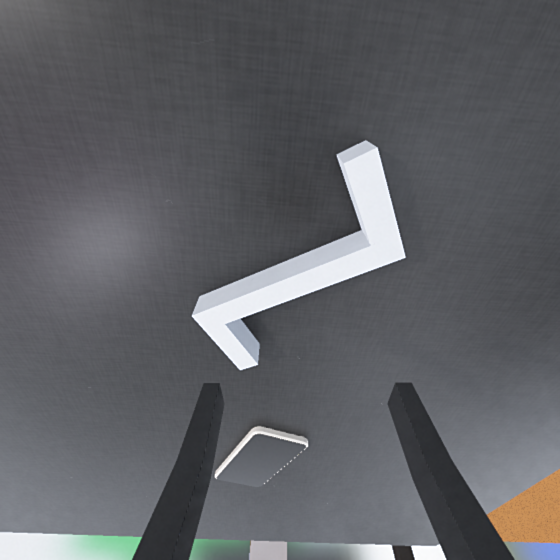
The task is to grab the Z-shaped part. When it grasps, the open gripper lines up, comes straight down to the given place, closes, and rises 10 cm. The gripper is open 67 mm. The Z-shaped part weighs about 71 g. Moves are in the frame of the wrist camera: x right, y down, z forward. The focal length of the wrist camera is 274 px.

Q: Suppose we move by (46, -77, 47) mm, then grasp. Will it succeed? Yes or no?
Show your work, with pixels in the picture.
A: Open fingertips: (320, 225) and (438, 224)
Their height above the table: 12 mm
Way in: clear.
The fingers overlap it by 9 mm from their tips.
Width at the pads: 23 mm
Once gripped, the pads press on it head-on.
Weight: about 71 g
Center of mass: (289, 279), 63 mm horizontally from the middle of where it's gripped
The pads can hold that.
Answer: Yes

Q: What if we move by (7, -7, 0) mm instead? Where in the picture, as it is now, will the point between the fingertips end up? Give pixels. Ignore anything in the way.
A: (323, 375)

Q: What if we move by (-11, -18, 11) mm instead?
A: (279, 342)

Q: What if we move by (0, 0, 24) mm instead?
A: (301, 373)

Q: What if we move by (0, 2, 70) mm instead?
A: (296, 352)

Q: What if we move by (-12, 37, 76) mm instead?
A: (277, 402)

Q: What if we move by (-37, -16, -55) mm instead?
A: (144, 430)

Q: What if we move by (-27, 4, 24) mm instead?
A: (245, 381)
